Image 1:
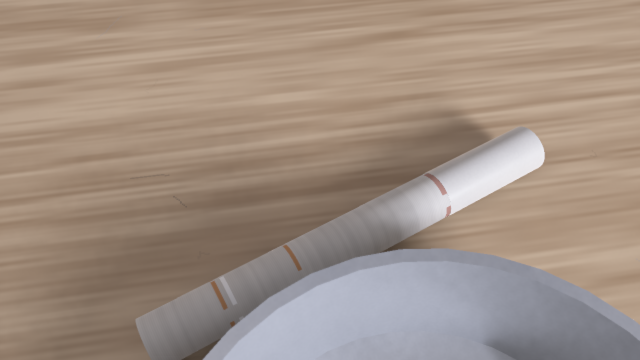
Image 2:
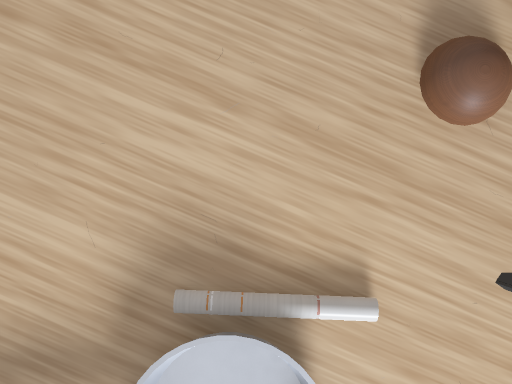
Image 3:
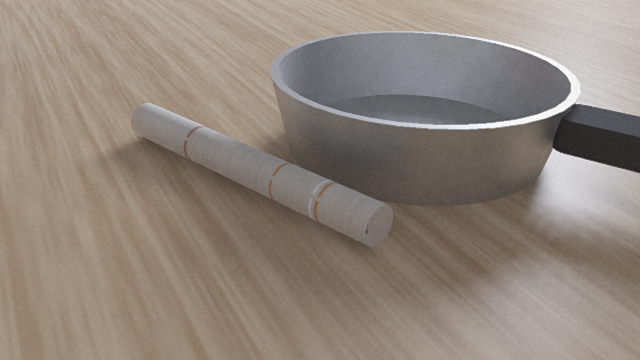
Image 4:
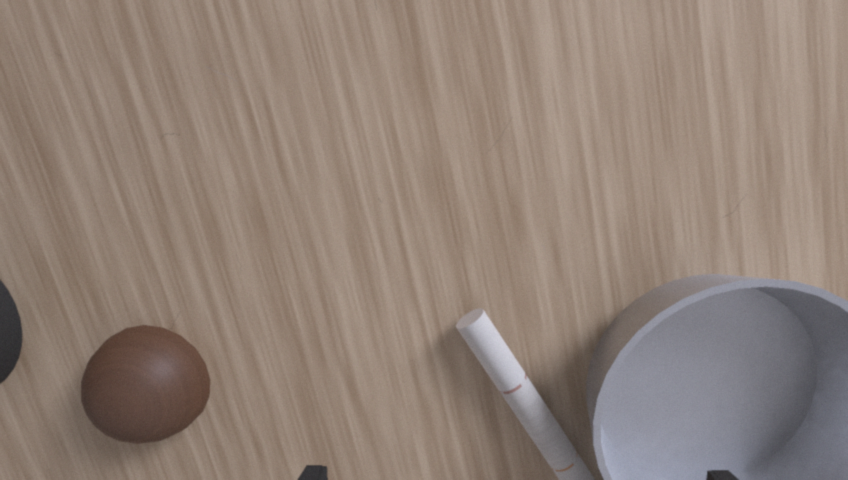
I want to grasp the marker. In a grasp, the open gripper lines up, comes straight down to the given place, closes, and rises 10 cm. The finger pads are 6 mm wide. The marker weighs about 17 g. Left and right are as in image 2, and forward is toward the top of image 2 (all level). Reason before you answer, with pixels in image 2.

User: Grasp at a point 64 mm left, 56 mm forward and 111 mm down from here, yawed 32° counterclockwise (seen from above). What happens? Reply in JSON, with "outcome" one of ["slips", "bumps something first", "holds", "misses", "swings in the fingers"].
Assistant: Open fingertips: (277, 305) and (285, 162)
Their height above the table: 12 mm
Way in: a finger hits the marker at (281, 308).
Answer: {"outcome": "bumps something first"}
